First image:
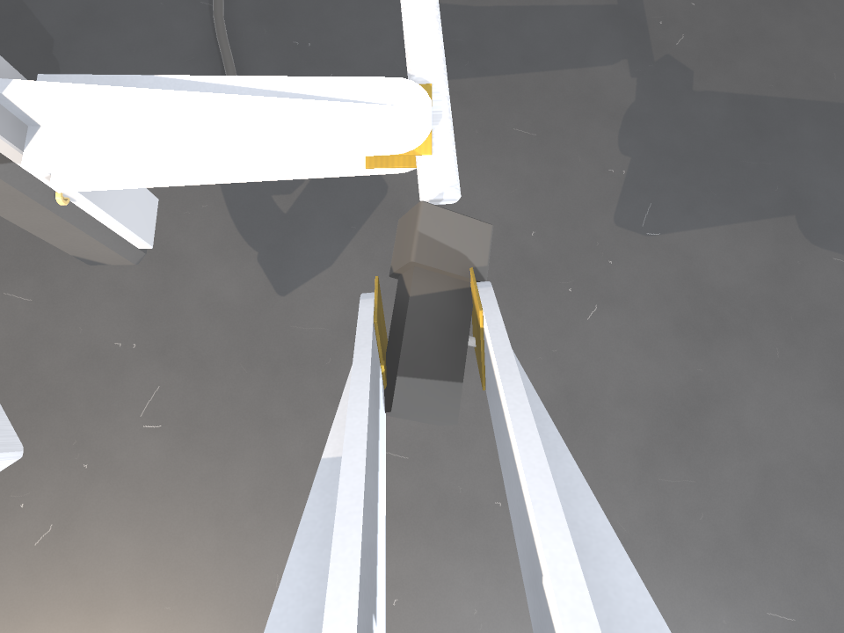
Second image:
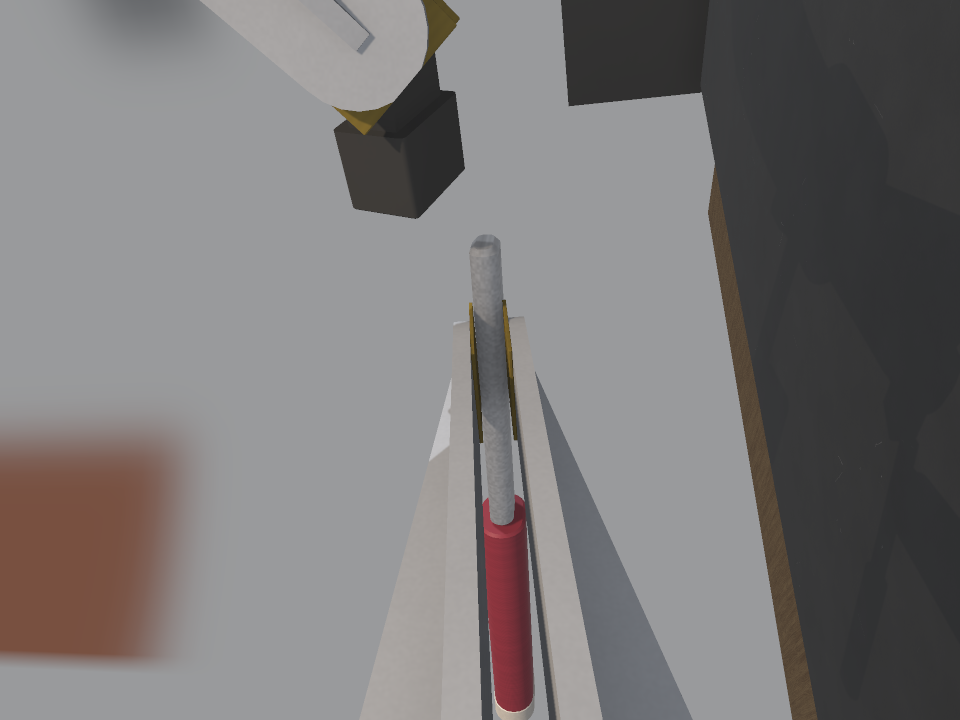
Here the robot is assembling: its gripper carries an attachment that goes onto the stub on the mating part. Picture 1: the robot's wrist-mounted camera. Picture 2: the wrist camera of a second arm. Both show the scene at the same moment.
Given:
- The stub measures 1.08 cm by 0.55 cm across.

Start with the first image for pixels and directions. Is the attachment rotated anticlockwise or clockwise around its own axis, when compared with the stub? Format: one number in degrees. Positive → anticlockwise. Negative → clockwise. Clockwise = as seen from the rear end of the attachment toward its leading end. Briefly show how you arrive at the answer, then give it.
Across its leading end, its midline runs from (408, 209) to (480, 233)
Matched to the stub, that would run from (405, 215) to (485, 228)
So it's rolled about 21° clockwise
Answer: -21
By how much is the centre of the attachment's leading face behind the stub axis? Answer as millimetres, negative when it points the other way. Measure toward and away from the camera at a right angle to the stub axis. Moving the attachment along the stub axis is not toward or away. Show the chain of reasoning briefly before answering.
The first image: leading end at (445, 222), stub at (440, 201)
The second image: leading end at (410, 188), stub at (484, 241)
Let g be the gap along the axis, d the offset away from the first image's camera, and s the offset to the right in the first image
s ≈ 0.6 mm
In the first image it looks 4.8 mm out along the axis: 0.91 g + 0.41 d = 4.8
In the second image it looks -12.7 mm across the axis (right is positive): 1.0 d - 0.03 s = -12.7
Solving: g = 11.0 mm, d = -12.7 mm
Answer: -12.7
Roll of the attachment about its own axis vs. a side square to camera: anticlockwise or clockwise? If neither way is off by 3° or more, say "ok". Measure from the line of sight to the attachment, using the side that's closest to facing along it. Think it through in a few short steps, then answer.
Across its leading end, its midline runs from (408, 209) to (480, 233)
Square to the camera, that would run from (405, 216) to (485, 228)
So it's rolled about 23° clockwise
Answer: Clockwise
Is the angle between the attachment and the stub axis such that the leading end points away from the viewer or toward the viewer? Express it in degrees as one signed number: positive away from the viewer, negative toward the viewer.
3
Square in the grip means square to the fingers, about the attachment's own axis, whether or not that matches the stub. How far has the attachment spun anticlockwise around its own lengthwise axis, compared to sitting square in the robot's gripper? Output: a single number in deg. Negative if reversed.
-27
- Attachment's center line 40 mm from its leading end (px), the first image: (420, 390)
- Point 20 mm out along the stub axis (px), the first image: (448, 275)
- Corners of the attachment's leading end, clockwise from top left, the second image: (351, 209), (403, 160), (467, 168), (418, 220)
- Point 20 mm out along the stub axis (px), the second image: (477, 132)
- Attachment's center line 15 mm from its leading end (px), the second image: (395, 107)
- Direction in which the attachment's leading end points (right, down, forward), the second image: [0.10, 0.74, 0.67]
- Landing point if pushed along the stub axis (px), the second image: (417, 246)
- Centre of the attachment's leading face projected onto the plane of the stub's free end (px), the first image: (440, 179)
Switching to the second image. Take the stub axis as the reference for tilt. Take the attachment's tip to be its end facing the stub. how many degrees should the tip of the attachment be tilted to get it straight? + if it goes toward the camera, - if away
+13°
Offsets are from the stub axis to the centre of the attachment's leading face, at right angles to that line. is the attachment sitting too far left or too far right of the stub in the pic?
too far left
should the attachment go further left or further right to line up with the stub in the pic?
further right
